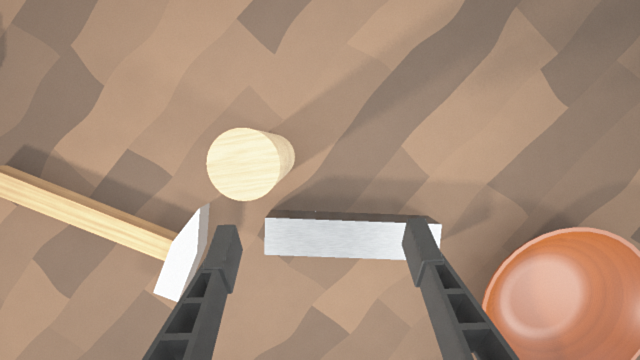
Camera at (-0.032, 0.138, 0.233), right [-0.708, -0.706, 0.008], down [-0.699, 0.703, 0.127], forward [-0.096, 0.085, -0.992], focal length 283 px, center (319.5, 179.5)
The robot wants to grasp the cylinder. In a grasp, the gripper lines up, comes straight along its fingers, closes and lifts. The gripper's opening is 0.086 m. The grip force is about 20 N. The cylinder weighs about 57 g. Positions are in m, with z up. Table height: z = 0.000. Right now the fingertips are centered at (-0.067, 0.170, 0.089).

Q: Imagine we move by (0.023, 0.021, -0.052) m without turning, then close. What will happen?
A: The fingers miss it, and close on air.

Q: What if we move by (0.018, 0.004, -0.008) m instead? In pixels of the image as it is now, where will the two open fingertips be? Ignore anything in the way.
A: (215, 216) and (372, 211)
